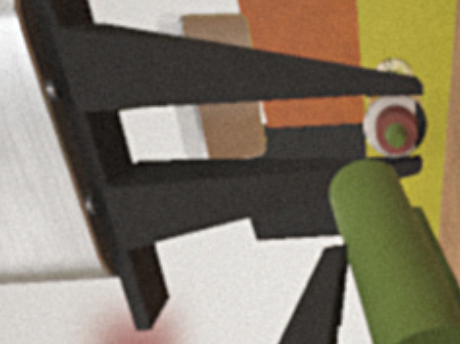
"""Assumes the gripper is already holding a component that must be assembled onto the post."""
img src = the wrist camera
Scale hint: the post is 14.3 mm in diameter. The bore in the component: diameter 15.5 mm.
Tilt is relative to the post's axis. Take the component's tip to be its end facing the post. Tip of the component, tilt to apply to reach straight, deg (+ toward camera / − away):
-17°
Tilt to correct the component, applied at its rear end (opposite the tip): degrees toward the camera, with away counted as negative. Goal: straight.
17°
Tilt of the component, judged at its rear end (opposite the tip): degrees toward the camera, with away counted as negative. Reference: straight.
-17°
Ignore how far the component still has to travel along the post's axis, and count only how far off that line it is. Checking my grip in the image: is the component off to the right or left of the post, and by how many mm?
Left, 8.4 mm
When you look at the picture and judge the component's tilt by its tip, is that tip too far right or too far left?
The tip is too far left.
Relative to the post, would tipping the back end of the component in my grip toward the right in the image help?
No
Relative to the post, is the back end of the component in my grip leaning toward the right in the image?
Yes
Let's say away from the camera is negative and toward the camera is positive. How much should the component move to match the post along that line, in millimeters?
+6.9 mm
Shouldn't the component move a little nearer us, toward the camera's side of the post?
Yes
